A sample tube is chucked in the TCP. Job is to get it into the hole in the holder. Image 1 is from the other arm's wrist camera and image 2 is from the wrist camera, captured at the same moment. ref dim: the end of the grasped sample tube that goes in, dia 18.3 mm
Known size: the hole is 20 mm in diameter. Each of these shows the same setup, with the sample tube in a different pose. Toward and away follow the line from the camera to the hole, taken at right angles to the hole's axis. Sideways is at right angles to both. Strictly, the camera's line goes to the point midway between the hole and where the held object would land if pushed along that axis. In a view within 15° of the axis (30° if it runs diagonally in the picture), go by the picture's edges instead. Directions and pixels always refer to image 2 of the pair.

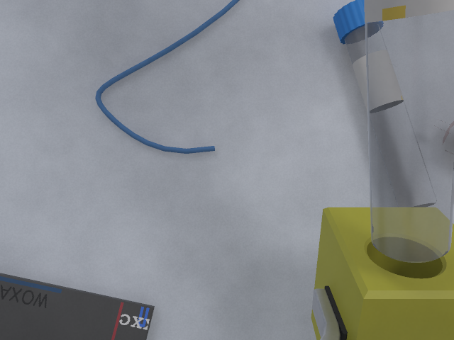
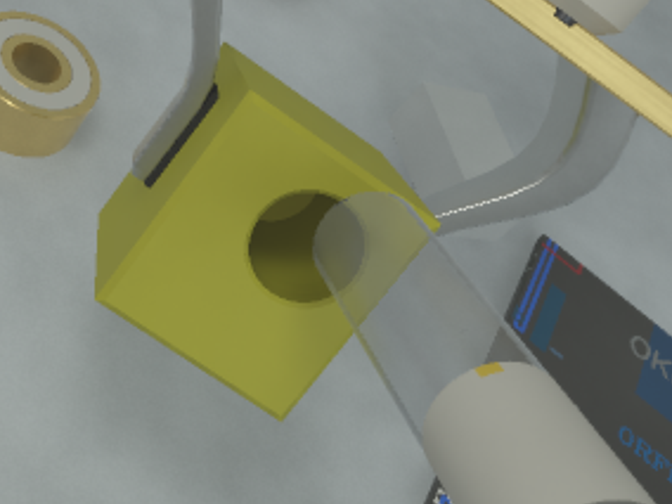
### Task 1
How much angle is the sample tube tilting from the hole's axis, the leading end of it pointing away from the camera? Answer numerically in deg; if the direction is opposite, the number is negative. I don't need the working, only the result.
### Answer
-9
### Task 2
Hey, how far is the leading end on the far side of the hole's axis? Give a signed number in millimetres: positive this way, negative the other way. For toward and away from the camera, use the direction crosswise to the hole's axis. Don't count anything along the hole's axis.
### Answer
0

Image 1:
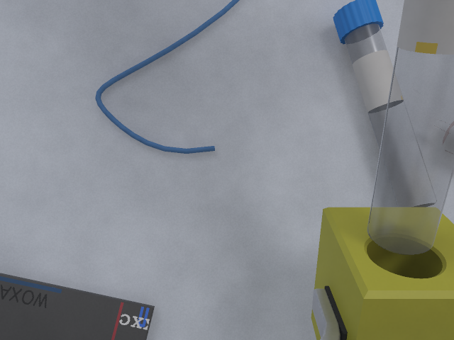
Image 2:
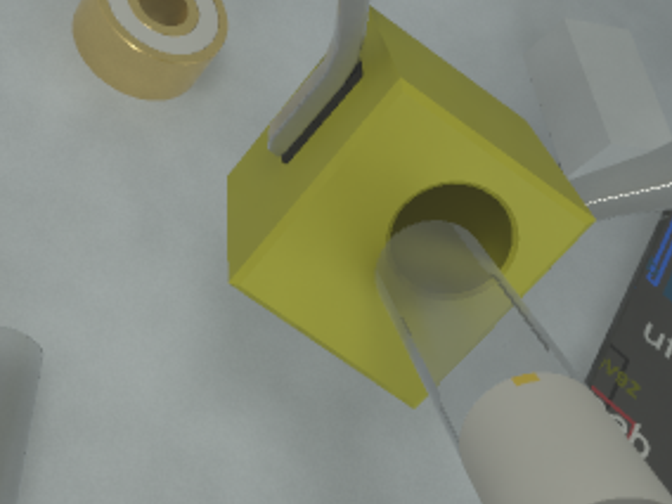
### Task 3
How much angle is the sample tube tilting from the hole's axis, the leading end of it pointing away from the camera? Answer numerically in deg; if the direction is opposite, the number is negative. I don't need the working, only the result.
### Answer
1
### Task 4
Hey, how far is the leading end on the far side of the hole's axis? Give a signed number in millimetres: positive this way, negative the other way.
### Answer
2

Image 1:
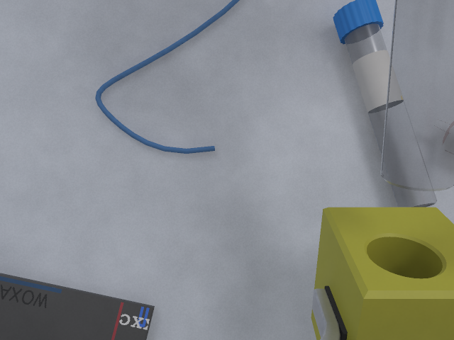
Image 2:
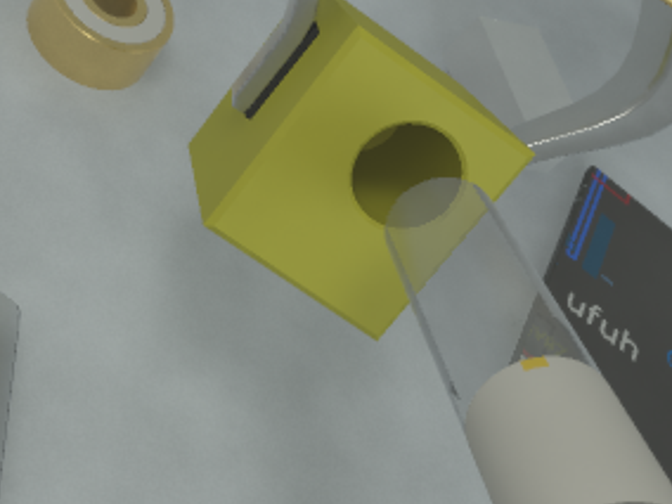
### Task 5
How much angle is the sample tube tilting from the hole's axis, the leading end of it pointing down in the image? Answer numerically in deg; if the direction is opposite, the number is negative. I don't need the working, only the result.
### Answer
-5
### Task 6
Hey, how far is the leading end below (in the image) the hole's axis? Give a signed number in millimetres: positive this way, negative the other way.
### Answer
1
